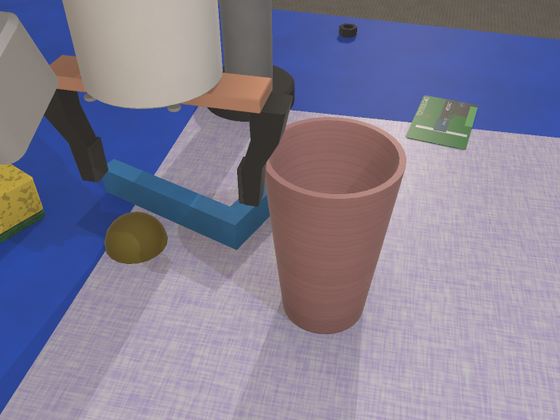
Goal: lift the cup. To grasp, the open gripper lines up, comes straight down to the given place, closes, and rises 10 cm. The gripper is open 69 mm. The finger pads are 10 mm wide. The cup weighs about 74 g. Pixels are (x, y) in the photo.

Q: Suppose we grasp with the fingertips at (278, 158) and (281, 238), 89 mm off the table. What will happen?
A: It slips out as the fingers close.
